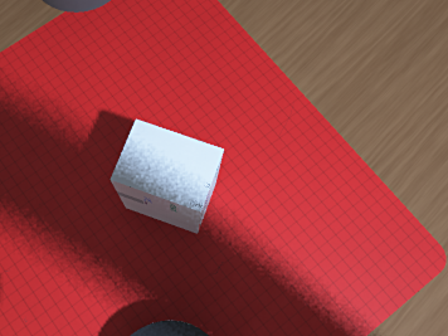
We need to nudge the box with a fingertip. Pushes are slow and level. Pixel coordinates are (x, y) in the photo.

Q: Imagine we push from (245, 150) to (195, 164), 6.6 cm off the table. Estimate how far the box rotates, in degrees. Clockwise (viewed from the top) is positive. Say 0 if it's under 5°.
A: 0
